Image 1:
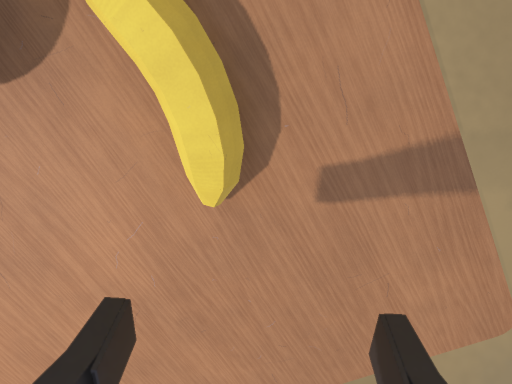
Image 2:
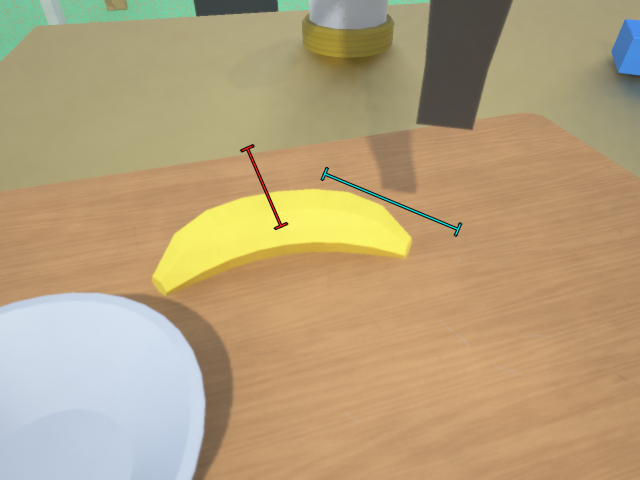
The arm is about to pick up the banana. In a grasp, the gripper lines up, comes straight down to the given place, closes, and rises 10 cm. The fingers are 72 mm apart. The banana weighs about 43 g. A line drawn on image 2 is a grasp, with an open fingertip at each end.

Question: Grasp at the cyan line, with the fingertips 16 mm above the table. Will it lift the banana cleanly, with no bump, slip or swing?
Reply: No
